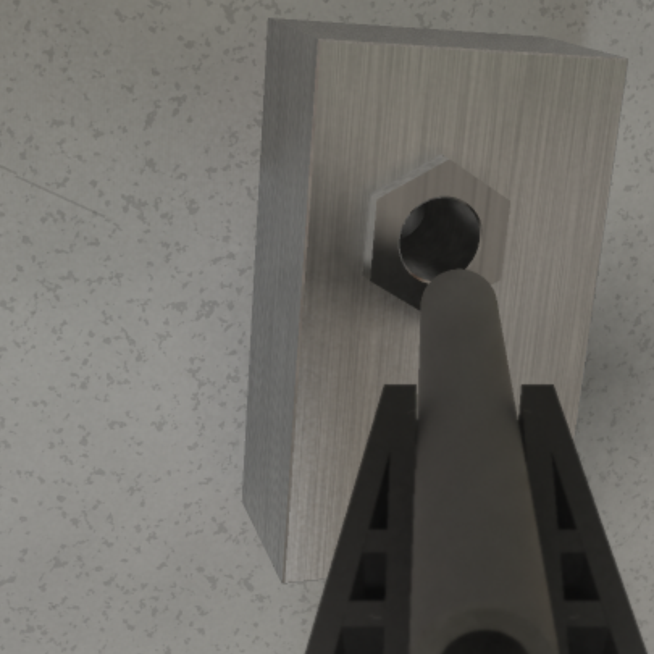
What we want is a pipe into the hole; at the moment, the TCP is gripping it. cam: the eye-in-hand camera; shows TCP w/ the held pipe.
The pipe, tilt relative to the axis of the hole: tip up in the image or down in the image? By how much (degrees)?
Down, 2°
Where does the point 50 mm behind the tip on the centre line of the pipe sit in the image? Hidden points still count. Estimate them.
(469, 448)
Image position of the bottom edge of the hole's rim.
(441, 281)
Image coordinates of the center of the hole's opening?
(441, 240)
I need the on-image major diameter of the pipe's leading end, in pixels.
77 px
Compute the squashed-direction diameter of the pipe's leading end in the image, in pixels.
73 px
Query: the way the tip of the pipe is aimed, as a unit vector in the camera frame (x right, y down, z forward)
[0.00, -0.30, 0.95]
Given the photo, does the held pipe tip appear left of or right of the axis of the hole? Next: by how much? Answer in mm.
Right, 1.9 mm
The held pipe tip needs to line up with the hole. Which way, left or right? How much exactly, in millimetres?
Left, 1.9 mm
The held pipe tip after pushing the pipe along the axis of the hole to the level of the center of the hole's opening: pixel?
(453, 301)
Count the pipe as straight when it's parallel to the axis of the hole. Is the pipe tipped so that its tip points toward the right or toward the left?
Its tip points toward the right.
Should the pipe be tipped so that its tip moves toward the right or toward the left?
Its tip should move toward the left.
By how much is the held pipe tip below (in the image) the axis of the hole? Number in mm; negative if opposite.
+9.2
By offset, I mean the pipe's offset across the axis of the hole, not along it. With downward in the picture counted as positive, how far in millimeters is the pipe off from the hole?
+9.2 mm
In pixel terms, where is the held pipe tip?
(459, 306)
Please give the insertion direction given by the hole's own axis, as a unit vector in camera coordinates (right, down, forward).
[-0.36, -0.32, 0.88]
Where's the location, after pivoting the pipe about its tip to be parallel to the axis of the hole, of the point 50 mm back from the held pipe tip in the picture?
(637, 452)
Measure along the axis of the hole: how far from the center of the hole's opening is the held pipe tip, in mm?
2.1 mm
